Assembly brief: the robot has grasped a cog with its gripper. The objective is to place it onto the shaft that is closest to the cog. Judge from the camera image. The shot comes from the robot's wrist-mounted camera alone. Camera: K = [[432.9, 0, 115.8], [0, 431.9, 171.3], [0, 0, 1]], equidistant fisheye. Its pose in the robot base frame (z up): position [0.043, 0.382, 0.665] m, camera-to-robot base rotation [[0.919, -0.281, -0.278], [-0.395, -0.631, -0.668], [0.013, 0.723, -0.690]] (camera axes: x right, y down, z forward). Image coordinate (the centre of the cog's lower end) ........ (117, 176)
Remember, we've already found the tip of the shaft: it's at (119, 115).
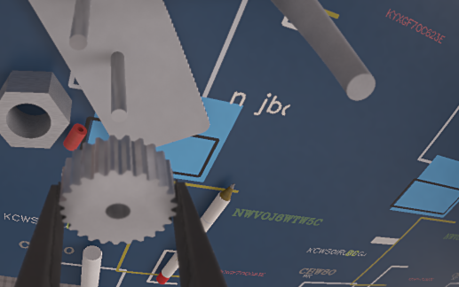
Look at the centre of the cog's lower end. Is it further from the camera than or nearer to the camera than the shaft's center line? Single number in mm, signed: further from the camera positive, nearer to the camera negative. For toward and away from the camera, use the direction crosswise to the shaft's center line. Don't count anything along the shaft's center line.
-9.9
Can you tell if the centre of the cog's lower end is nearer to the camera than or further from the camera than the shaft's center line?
nearer
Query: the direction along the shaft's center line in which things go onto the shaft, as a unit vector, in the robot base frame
[0.00, 0.00, -1.00]
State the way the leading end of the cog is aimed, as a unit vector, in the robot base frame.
[0.00, 0.00, -1.00]
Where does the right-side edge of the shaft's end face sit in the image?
(127, 115)
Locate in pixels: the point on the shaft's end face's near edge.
(119, 109)
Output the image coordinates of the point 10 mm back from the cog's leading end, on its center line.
(117, 198)
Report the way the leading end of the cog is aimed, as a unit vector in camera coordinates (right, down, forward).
[-0.01, -0.72, 0.69]
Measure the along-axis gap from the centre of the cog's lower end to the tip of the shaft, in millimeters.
44.6
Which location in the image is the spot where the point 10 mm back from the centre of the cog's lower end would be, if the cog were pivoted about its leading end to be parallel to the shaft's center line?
(117, 198)
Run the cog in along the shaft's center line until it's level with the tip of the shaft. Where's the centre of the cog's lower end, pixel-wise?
(115, 97)
